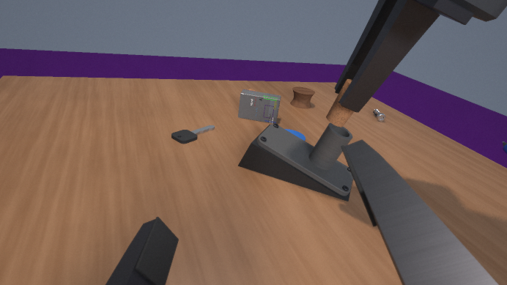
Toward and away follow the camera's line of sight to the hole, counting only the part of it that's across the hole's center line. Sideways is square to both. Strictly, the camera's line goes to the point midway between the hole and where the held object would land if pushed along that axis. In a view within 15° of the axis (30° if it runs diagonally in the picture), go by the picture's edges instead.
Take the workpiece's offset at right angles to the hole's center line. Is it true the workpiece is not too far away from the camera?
Yes

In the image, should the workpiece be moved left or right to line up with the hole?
Right

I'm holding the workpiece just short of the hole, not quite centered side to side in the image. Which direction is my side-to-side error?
Leftward.

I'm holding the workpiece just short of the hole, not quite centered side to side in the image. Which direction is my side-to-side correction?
Rightward.
